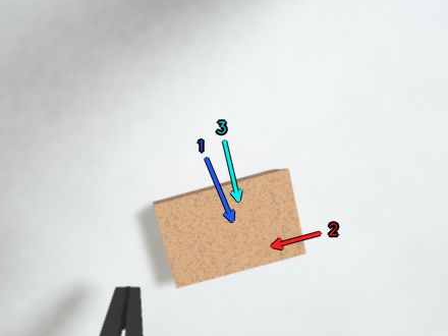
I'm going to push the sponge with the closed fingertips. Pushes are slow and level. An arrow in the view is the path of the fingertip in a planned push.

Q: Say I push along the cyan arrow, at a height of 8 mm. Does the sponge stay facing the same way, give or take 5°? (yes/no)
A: no
